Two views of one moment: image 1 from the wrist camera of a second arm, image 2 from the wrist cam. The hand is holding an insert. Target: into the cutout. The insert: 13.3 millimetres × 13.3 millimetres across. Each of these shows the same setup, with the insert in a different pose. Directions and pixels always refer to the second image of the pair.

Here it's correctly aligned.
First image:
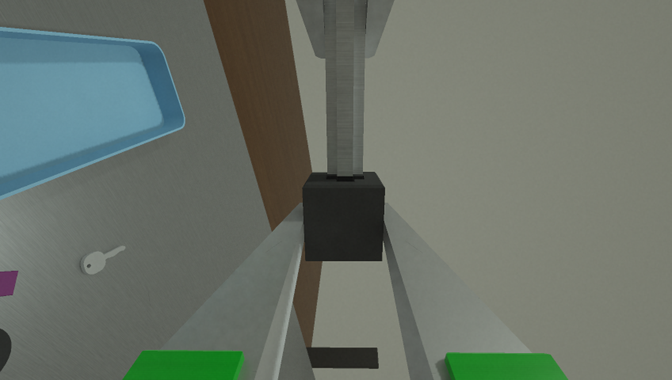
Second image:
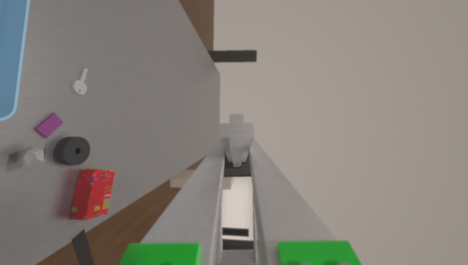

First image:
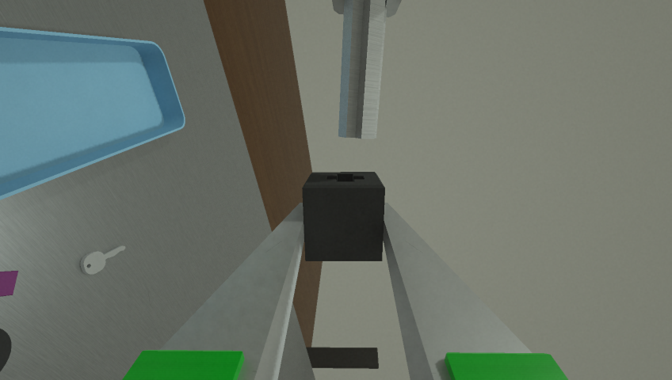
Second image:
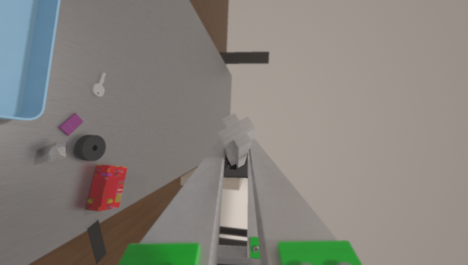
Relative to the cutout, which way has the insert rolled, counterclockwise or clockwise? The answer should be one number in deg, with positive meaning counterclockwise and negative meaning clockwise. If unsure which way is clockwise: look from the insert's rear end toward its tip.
30.6
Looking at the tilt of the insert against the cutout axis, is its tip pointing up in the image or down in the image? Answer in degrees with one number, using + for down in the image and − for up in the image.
-0.3
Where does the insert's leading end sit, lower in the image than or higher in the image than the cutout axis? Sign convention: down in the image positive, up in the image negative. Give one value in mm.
-0.2
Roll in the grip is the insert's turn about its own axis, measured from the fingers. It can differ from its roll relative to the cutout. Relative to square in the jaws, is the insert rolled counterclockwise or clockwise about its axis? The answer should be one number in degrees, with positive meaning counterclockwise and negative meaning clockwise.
28.1
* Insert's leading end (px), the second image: [237, 158]
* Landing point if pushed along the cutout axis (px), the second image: [238, 161]
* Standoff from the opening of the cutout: 15.2 mm

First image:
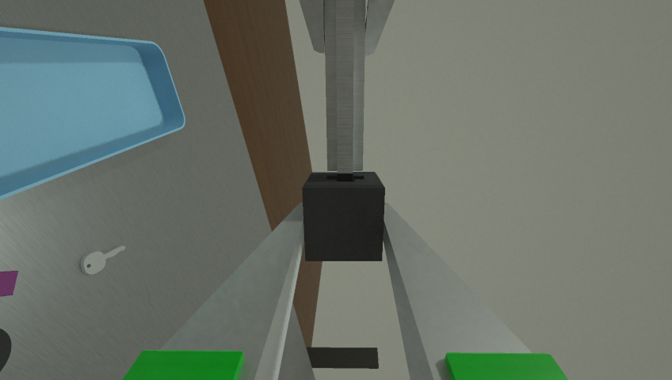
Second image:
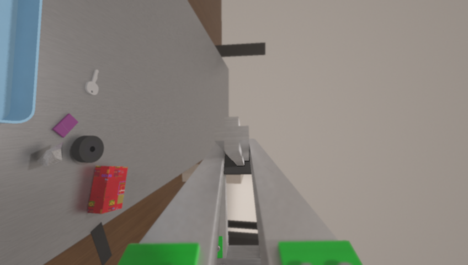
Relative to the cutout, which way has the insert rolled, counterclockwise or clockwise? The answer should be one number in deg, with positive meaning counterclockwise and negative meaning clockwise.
0.0
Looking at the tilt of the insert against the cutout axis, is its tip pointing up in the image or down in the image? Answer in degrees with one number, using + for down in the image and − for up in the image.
0.0
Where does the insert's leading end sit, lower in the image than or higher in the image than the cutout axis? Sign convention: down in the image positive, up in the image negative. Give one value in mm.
0.0
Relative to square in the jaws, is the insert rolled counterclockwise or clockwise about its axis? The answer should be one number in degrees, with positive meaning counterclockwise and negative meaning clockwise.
0.0
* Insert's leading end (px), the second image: [240, 157]
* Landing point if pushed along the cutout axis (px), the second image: [240, 157]
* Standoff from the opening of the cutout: 3.0 mm

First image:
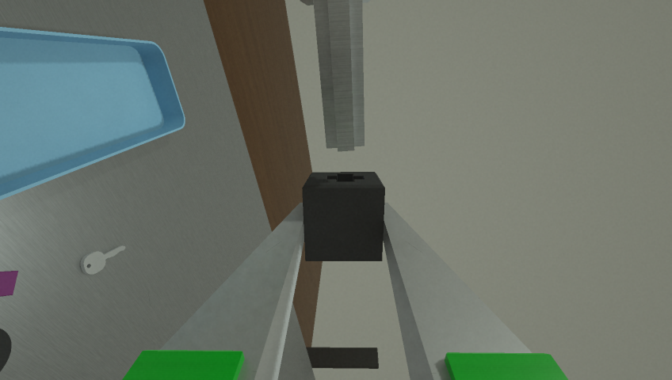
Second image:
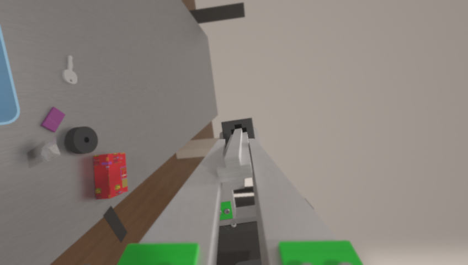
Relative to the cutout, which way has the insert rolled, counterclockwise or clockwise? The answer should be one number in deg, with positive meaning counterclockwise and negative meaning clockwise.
1.9
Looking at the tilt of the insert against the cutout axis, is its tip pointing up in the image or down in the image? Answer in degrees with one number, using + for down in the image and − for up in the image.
-13.7
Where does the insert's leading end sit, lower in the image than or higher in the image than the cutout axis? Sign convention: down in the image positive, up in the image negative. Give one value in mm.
4.9
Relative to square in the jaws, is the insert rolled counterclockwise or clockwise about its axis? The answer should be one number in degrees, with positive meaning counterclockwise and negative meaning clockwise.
9.5
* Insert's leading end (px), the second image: [239, 136]
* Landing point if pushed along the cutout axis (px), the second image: [239, 137]
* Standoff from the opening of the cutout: 12.9 mm

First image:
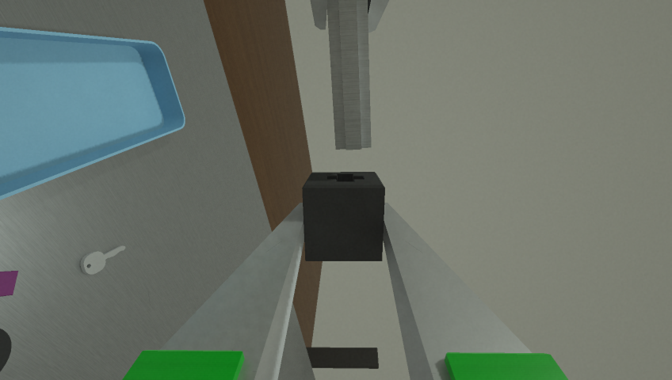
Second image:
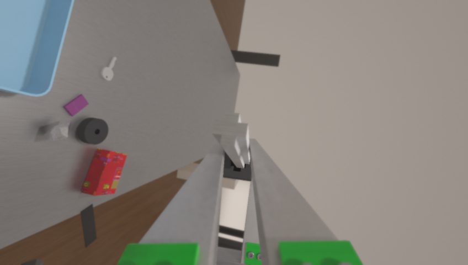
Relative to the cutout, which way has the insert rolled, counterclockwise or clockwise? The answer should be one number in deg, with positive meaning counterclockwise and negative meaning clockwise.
0.0
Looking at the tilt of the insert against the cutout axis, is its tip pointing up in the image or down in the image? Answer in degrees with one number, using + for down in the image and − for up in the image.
0.6
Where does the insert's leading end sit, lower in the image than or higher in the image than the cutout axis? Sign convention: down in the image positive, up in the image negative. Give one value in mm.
-1.3
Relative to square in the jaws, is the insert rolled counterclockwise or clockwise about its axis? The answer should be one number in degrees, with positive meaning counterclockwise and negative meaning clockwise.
-9.0
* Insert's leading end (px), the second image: [241, 159]
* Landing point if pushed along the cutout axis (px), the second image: [241, 161]
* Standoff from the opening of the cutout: 11.1 mm
